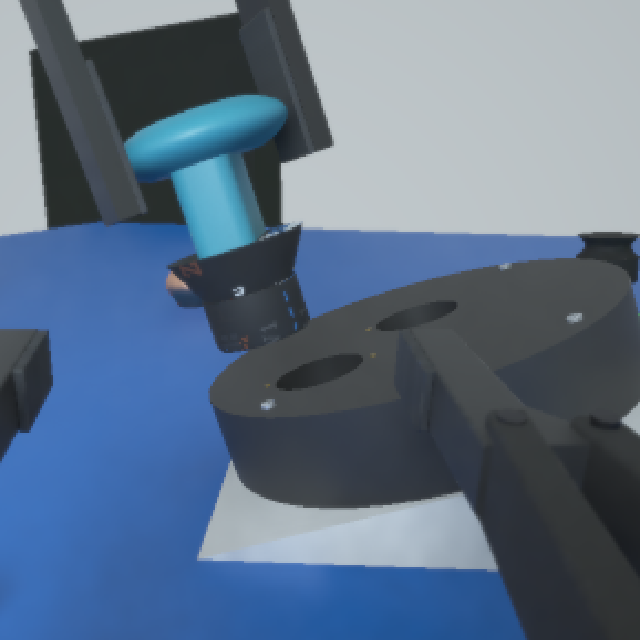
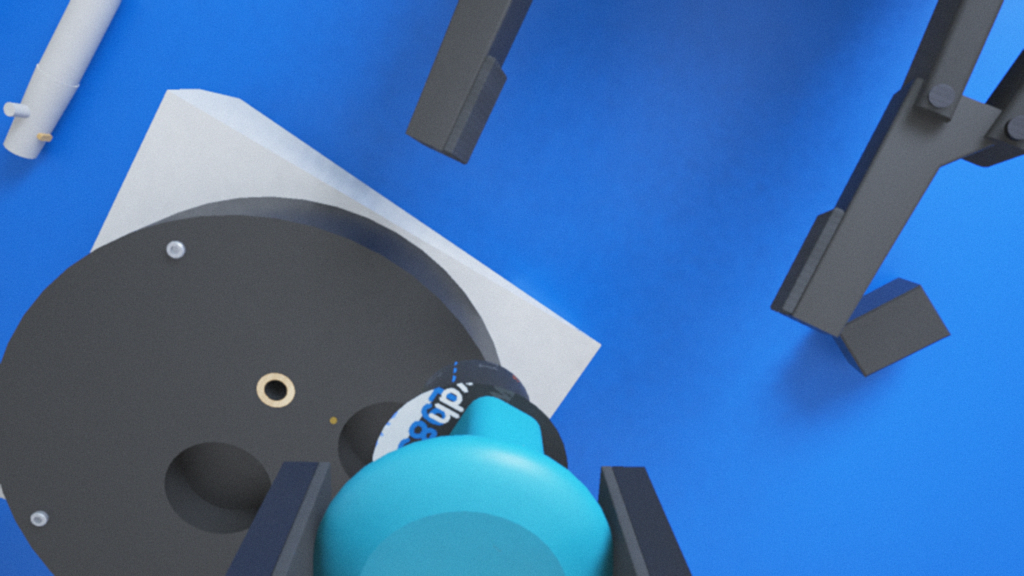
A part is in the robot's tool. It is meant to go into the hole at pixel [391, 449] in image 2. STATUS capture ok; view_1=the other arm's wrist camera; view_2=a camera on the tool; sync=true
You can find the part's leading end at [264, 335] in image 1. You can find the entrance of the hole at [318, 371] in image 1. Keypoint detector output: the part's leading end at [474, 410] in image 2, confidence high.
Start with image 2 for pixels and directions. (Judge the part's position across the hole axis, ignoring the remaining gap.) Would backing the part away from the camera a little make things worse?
No
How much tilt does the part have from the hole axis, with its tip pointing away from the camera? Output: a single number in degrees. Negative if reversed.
0
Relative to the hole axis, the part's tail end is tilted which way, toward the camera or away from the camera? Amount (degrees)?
0 deg
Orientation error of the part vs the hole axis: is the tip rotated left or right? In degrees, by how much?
1 deg right
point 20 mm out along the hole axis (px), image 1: [301, 318]
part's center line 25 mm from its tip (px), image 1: [238, 256]
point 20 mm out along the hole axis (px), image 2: [381, 487]
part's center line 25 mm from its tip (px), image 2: [471, 462]
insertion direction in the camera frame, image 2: [-0.04, -0.29, 0.96]
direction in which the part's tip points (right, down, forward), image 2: [-0.03, -0.29, 0.96]
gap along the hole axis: 25.1 mm
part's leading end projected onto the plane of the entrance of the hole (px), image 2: [475, 370]
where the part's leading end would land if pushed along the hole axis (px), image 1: [290, 411]
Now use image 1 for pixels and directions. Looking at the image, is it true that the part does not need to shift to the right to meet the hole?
No
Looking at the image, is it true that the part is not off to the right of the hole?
Yes
